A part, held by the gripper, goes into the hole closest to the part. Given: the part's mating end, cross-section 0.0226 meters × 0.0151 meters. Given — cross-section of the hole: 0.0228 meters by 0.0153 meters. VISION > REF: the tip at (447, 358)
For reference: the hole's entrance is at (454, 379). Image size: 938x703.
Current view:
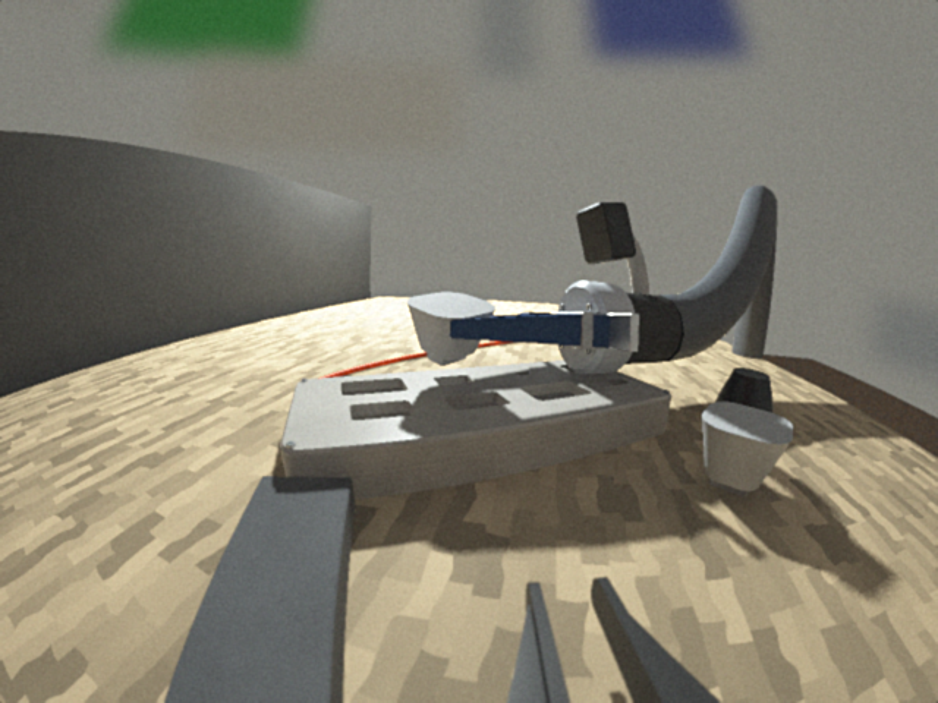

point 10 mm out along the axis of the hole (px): (454, 364)
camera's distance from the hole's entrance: 22.8 cm
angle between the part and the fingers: 89.8°
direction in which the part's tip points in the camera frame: [-0.10, 0.91, 0.40]
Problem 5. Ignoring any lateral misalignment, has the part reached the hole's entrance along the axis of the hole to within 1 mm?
no
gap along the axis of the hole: 13.0 mm
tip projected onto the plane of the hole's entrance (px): (446, 378)
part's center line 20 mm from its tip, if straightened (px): (447, 326)
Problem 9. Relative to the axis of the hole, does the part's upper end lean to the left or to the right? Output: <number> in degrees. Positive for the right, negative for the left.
3.6
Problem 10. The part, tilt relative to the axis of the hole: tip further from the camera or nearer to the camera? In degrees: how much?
further, 10.7°
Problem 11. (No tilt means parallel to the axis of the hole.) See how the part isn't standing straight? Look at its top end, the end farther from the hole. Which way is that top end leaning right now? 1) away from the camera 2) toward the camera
2
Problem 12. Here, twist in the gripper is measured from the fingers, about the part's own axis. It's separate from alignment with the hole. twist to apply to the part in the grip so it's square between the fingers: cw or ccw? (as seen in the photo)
cw
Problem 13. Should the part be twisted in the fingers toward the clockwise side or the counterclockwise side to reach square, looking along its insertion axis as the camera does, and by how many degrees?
the clockwise side, 31.1 degrees
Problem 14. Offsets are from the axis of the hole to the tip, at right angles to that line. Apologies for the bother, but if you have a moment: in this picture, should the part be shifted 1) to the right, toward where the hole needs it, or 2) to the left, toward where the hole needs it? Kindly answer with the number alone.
1
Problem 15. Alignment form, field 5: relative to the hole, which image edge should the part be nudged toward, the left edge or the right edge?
Right edge
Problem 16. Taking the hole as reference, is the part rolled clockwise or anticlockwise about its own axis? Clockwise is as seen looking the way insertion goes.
anticlockwise
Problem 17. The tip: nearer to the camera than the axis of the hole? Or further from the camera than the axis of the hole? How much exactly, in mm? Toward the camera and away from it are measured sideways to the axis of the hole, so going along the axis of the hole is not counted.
Can't tell exactly from this view: probably between 4.0 mm nearer and 10.0 mm further. A closer look or another angle would help.
